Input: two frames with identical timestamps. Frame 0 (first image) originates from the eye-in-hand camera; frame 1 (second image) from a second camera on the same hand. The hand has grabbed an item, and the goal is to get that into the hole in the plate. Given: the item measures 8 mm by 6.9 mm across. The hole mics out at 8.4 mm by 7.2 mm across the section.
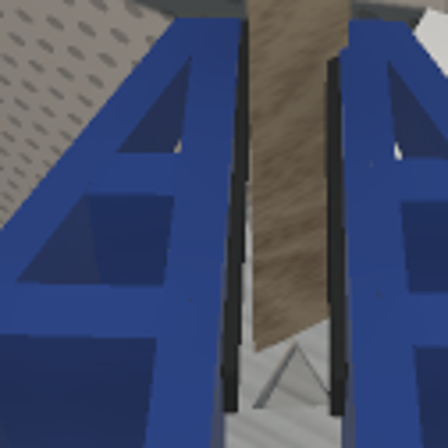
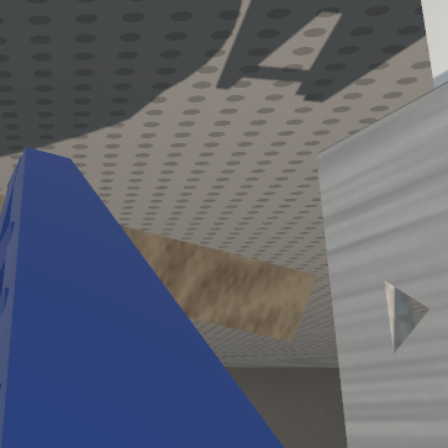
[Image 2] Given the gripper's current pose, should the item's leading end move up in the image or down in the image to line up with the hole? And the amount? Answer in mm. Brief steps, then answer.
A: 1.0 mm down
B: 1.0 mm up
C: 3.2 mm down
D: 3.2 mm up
Tip at (295, 300), hole at (401, 314)
Gap along the axis ≈ 12.8 mm
Pushed straight in, it lands at (401, 304)
Its miss has a component of 9.5 px up in the image
Scale that way ≈ 9.06 px/mm
Offset = 9.5 / 9.06 = 1.0 mm
So: A
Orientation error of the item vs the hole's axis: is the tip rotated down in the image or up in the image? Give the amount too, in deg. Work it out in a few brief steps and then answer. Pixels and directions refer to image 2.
Tip at (295, 300)
10 mm back along its center line: (212, 280)
If it were straight, that would be at (209, 297)
The difference has a component of 17.1 px up in the image
At about 9.36 px/mm, that's 17.1 / 9.36 = 1.8 mm
Its rear end leans asin(1.8 / 10) = 10° that way, so its tip points down in the image
So: 10° down
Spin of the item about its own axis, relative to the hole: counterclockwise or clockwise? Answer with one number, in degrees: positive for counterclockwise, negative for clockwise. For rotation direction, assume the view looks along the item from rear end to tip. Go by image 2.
29
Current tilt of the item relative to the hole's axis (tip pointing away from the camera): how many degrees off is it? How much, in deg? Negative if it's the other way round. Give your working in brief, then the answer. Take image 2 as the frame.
If it were straight, the item would be seen about 61° from end-on
It's seen about 59° from end-on
Its rear end leans 61 - 59 = 2° toward the camera, so its tip points away from the camera
So: 2
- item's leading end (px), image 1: (280, 315)
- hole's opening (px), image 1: (293, 382)
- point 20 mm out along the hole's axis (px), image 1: (261, 288)
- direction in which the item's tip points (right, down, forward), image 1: [0.02, 0.74, 0.67]
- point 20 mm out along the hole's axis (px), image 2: (234, 308)
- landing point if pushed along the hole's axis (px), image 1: (299, 373)
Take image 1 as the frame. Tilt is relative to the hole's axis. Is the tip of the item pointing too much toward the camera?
Yes
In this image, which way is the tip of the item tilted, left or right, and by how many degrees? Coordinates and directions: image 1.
Left, 10 degrees
